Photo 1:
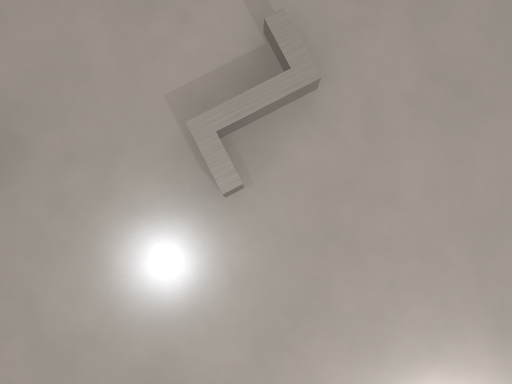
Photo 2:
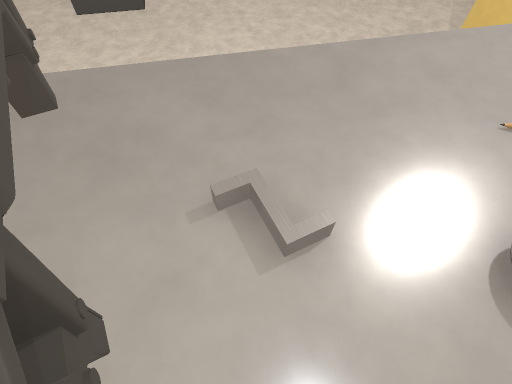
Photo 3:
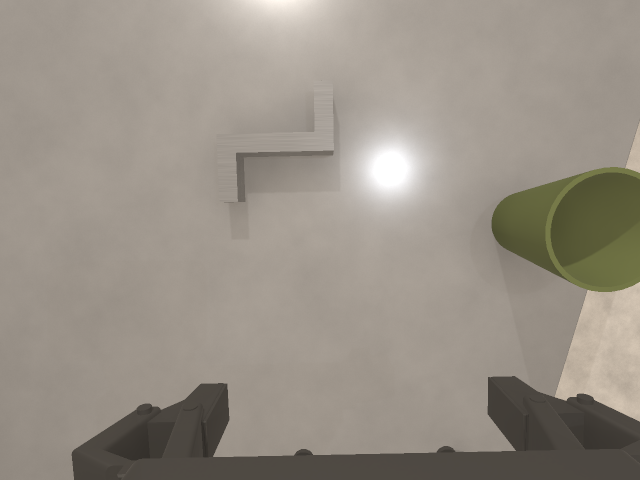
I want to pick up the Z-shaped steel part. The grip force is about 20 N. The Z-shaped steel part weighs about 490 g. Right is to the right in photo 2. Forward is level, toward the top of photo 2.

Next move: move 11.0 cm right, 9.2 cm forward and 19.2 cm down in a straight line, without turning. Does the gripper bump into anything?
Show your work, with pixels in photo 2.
Path of the gripper's tip: (53, 196) to (289, 227)
Height above the table: 17.9 cm to -1.3 cm
After 18.9 cm, a finger hits the Z-shaped steel part at (250, 182).
Answer: Yes
